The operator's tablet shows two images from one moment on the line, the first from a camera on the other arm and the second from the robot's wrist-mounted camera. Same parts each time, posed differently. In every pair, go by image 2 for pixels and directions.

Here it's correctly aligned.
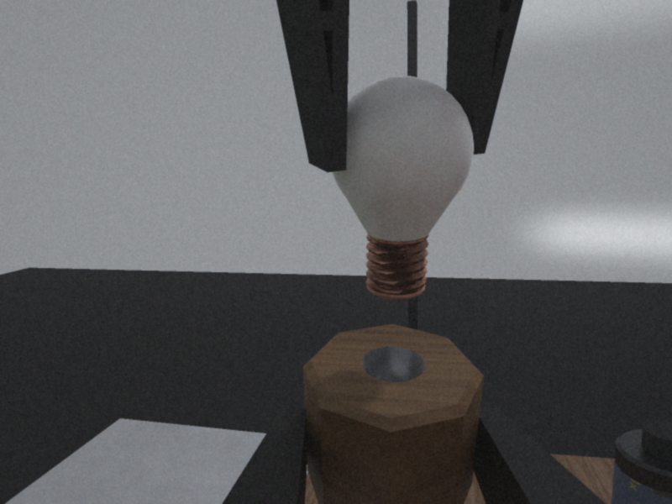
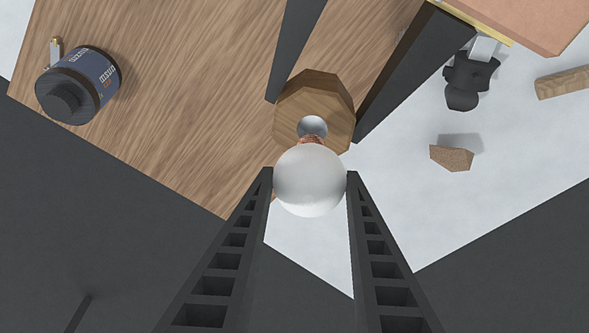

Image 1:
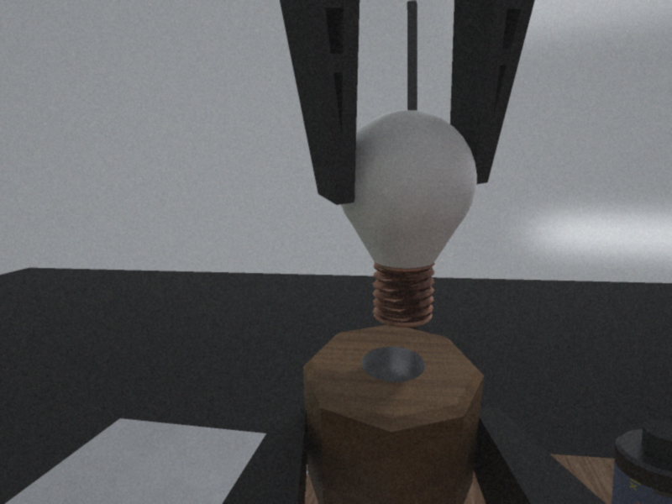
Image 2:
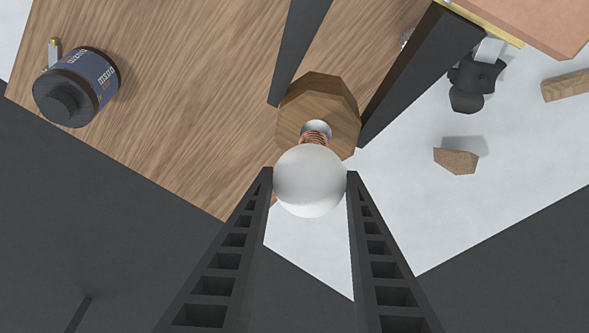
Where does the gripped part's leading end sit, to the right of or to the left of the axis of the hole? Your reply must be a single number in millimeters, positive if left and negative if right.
0.7
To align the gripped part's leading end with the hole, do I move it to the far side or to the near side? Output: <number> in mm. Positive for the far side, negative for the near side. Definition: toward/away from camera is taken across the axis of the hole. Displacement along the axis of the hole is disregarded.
2.3
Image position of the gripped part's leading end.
(314, 141)
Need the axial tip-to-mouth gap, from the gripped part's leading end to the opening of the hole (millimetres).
13.9 mm
